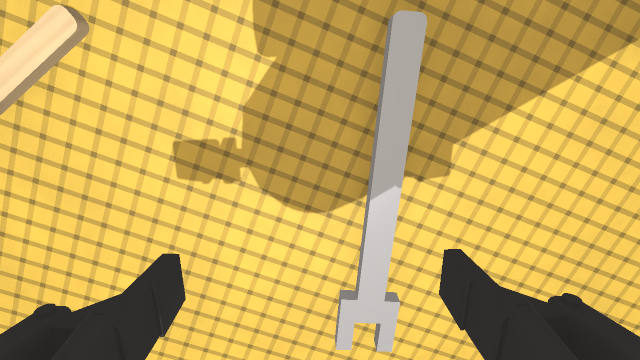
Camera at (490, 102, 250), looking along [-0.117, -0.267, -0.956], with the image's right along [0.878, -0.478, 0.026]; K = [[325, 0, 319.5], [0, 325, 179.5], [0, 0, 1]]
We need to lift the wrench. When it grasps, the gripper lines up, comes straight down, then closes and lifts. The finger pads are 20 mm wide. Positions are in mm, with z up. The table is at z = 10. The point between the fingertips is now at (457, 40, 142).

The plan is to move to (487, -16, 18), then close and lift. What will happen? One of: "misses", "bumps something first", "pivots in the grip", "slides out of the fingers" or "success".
success

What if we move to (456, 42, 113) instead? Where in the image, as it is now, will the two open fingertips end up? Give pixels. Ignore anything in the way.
(203, 237) and (413, 234)

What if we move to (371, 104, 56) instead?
(57, 175) and (219, 173)

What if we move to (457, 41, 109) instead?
(208, 235) and (414, 232)
